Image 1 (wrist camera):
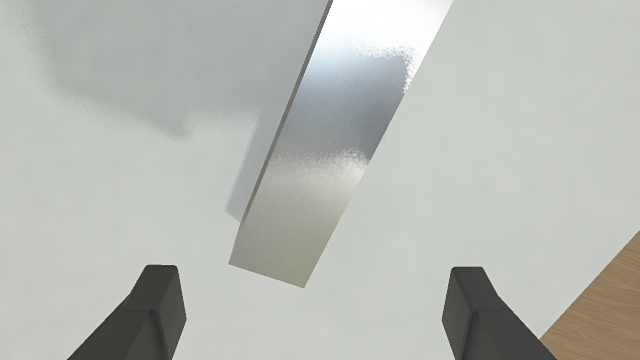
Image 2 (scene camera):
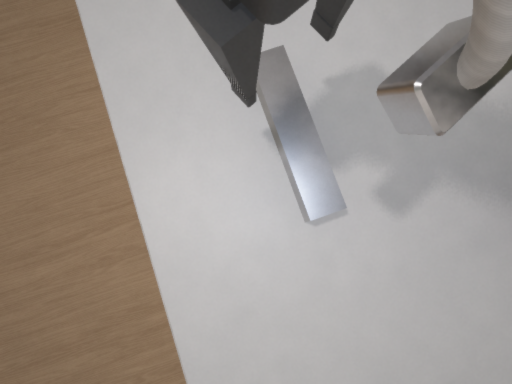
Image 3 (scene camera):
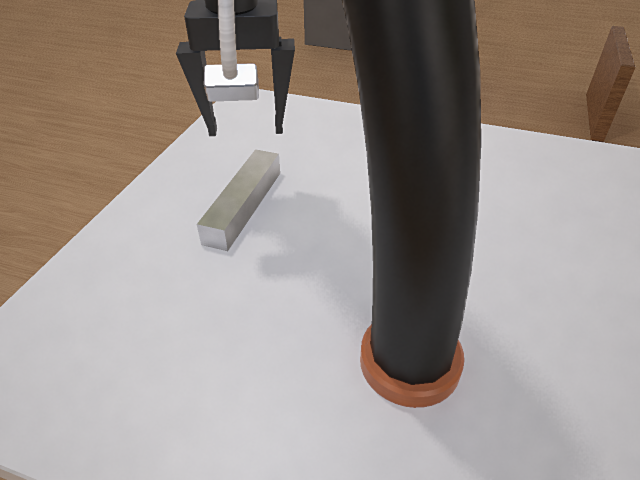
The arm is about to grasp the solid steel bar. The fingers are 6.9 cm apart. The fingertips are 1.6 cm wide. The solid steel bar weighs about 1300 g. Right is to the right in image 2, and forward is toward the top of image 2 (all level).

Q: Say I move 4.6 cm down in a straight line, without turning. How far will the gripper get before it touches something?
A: All the way
